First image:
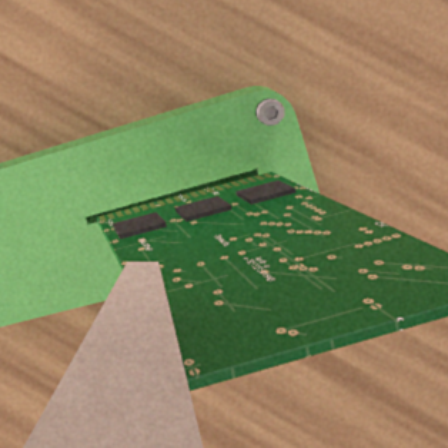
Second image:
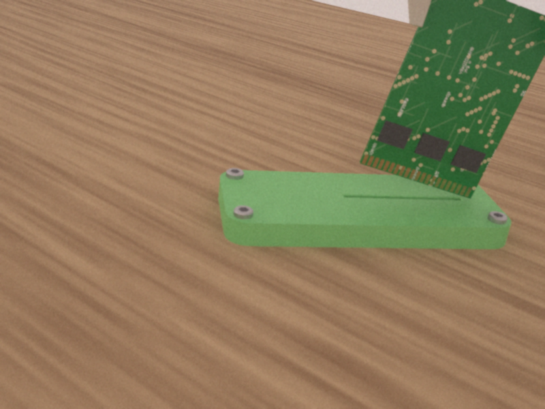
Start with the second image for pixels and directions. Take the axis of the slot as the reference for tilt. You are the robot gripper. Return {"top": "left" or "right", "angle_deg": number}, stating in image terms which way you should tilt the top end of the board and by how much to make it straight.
{"top": "left", "angle_deg": 13}
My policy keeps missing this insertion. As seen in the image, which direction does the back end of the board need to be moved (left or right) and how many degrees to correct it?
Left, 13 degrees
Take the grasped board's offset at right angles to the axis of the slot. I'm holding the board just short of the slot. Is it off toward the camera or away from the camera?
It's off away from the camera.
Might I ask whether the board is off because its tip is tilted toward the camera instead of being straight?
Yes
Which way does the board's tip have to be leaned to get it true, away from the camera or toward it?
Away
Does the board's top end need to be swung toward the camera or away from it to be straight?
The top end needs to be swung toward the camera.
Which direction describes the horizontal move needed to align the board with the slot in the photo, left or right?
Left
